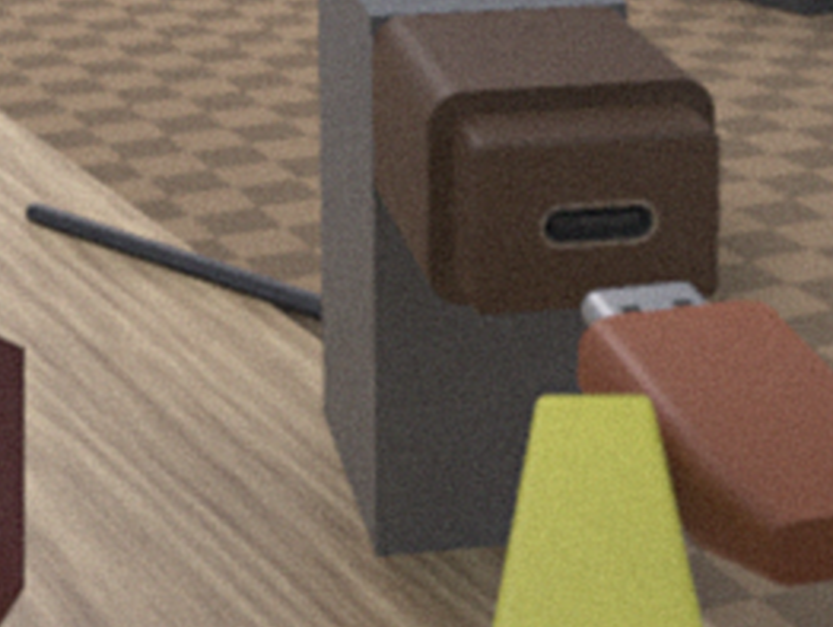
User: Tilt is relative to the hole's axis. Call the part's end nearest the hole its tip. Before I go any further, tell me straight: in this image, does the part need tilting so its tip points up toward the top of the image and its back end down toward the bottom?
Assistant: No
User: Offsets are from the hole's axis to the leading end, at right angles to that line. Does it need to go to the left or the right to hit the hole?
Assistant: right
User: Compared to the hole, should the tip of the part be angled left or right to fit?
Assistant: Right.
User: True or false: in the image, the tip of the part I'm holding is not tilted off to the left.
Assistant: False
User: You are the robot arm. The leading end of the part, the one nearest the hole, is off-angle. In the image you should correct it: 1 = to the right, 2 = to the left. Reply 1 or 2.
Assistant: 1
